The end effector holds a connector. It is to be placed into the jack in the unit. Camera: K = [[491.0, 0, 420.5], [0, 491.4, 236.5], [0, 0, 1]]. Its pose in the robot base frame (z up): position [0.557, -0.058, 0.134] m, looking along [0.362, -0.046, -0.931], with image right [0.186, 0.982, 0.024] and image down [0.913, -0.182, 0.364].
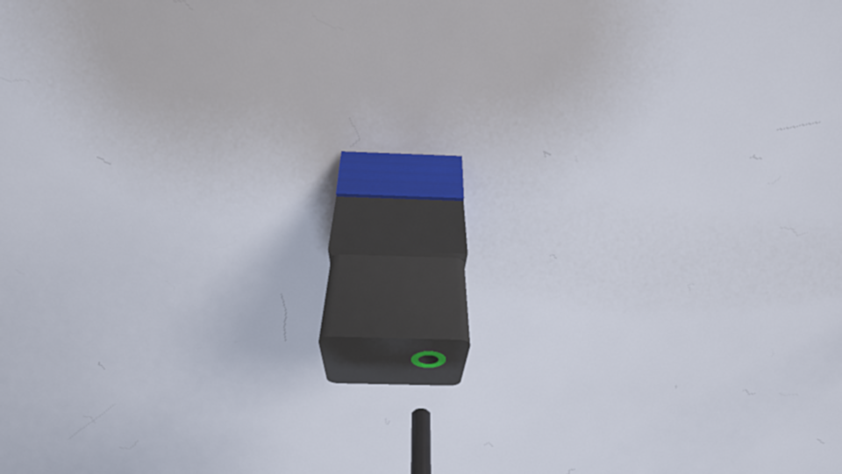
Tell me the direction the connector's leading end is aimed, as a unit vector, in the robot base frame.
[-0.46, 0.11, -0.88]
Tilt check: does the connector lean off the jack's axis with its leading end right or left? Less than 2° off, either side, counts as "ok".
ok
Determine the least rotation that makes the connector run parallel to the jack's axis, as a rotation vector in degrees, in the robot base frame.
[0, 0, 0]
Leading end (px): [420, 410]
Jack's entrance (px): [428, 359]
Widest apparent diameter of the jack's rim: 21 px
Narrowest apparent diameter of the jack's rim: 10 px
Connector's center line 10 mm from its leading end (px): [420, 461]
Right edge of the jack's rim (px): [438, 359]
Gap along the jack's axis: 11.3 mm
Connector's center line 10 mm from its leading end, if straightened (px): [420, 461]
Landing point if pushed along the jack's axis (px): [420, 360]
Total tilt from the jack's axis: 0°
